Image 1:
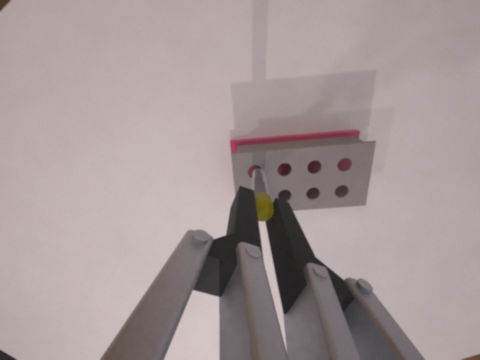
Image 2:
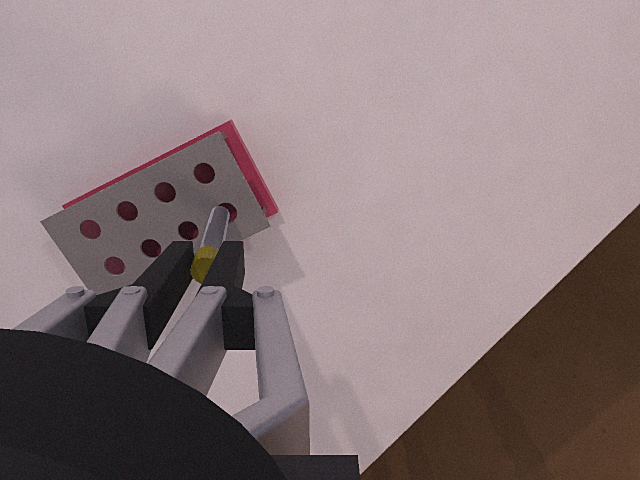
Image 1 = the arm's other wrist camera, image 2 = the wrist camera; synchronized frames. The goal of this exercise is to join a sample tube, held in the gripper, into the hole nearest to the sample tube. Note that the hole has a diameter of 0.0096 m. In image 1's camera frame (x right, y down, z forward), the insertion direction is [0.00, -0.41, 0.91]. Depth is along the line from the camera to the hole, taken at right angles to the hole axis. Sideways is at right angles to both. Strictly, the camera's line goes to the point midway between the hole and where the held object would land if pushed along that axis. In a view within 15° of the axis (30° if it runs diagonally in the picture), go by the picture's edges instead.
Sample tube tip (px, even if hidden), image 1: (258, 174)
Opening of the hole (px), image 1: (255, 172)
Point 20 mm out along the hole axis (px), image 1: (257, 184)
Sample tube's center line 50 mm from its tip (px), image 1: (261, 204)
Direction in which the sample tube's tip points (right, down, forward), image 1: [0.06, -0.32, 0.95]
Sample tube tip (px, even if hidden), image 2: (220, 214)
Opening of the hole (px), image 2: (226, 213)
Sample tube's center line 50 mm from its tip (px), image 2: (208, 262)
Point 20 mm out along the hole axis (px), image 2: (218, 227)
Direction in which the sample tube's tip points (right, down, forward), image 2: [-0.09, -0.40, 0.91]
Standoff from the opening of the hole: 1.5 mm
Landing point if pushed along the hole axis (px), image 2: (220, 213)
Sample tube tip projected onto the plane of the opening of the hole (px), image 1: (258, 173)
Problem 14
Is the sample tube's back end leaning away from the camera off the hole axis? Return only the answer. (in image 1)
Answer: No
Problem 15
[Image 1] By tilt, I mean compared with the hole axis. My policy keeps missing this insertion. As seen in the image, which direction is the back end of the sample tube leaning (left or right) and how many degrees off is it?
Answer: Left, 2 degrees
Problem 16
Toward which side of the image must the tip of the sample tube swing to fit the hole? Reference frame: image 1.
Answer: Left
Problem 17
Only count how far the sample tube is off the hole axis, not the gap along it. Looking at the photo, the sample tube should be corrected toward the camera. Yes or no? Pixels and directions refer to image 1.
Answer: Yes
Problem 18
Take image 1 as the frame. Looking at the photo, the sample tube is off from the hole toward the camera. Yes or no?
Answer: No
